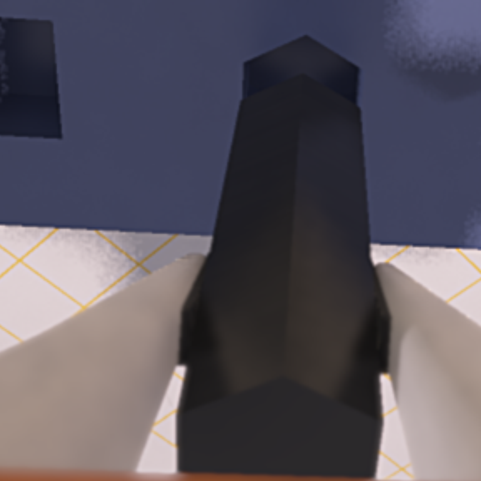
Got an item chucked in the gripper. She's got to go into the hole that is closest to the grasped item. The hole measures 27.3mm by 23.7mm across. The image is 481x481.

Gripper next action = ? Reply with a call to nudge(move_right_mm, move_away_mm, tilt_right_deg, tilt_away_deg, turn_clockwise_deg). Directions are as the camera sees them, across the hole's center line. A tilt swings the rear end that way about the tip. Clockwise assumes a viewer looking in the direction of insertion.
nudge(0.2, 0.4, 0, 0, 0)
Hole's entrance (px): (302, 97)
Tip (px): (298, 134)
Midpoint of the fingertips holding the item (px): (289, 279)
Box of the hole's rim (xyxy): [241, 37, 364, 153]
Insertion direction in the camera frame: [-0.03, -0.45, 0.89]
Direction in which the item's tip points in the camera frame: [-0.03, -0.45, 0.89]
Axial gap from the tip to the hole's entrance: 14.9 mm
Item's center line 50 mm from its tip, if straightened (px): (285, 333)
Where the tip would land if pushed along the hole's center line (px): (301, 95)
